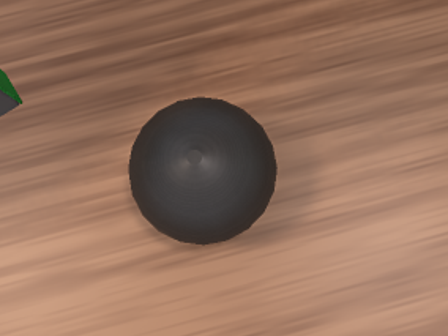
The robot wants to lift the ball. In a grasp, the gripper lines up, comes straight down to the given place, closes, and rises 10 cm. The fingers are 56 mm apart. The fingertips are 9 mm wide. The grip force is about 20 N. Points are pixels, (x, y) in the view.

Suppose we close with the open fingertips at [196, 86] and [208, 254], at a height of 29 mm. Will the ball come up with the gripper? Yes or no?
Yes
